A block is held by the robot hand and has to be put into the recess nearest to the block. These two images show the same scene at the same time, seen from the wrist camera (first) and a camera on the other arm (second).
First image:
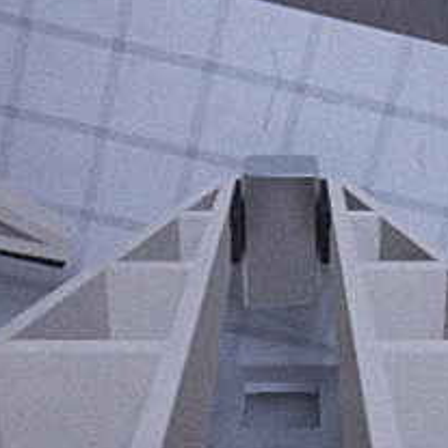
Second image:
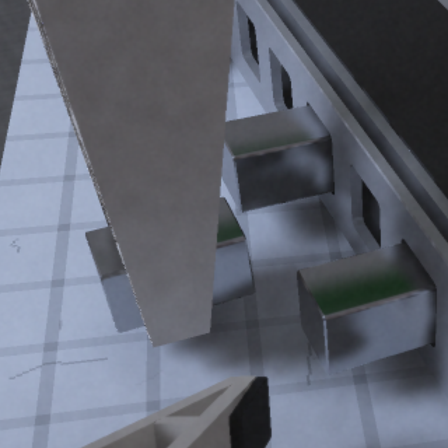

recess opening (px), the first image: [280, 404]
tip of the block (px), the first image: [281, 291]
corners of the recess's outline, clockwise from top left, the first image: [244, 382], [318, 382], [320, 428], [239, 428]
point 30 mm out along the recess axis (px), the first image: [280, 293]
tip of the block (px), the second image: [240, 244]
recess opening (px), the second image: [365, 214]
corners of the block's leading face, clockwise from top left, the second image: [224, 196], [246, 237], [256, 292], [235, 251]
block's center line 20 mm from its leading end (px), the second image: [152, 269]
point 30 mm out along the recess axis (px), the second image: [242, 245]
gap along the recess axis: 30 mm
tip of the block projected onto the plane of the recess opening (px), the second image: [365, 214]
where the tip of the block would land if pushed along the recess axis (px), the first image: [281, 404]

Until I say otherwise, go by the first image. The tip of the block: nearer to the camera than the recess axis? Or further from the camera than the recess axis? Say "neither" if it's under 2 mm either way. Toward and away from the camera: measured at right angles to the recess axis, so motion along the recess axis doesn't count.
neither

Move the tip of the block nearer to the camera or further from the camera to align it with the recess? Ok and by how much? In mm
0 mm

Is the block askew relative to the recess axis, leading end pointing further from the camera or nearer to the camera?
nearer

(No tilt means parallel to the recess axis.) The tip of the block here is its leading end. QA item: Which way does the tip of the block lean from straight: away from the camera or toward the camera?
The tip leans 2° toward the camera.

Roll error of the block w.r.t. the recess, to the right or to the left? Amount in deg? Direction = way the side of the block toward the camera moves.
0°
